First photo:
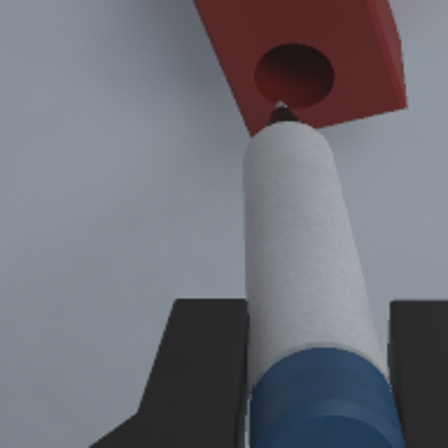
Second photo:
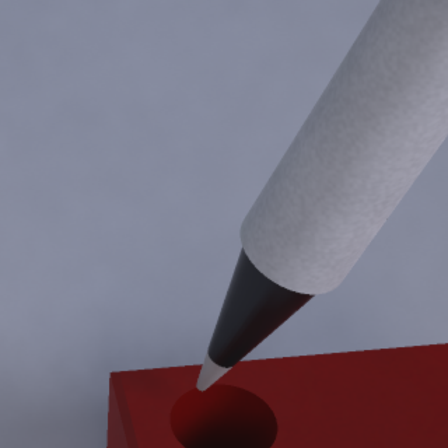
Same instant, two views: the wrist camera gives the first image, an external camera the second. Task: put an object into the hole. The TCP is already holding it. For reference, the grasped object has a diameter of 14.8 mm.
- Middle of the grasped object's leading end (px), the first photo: (280, 104)
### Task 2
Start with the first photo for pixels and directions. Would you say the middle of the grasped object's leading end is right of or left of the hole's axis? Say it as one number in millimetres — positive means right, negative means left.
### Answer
-2.4
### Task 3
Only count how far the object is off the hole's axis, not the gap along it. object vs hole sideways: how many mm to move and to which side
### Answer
2.4 mm, right
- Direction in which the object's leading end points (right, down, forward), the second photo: [-0.26, 0.68, 0.68]
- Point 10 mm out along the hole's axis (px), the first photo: (293, 108)
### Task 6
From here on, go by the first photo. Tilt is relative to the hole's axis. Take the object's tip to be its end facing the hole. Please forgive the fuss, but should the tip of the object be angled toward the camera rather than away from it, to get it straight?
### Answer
Yes
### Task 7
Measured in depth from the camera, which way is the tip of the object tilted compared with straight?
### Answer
Away from the camera
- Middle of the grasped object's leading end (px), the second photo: (201, 386)
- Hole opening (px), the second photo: (223, 422)
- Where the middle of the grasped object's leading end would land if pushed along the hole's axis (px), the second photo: (199, 406)
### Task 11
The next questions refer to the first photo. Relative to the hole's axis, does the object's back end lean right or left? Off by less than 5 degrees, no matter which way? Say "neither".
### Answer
neither
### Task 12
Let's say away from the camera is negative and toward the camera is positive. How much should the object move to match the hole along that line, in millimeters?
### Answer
+3.8 mm
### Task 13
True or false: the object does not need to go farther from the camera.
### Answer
True
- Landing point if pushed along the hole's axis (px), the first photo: (280, 92)
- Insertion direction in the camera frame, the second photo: [0.04, 0.81, 0.59]
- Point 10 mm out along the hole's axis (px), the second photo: (228, 373)
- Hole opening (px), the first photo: (294, 76)
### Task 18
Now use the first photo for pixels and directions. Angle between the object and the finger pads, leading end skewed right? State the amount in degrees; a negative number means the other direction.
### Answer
-4
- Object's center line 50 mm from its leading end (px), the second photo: (356, 154)
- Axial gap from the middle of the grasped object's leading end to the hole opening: 4.1 mm
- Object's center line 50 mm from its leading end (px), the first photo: (294, 210)
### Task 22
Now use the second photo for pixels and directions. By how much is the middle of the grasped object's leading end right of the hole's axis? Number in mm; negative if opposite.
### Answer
-3.7
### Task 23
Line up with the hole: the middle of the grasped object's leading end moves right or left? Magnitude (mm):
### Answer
Right, 3.7 mm
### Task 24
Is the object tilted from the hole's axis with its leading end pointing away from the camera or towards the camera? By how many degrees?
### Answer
Away, 5 degrees
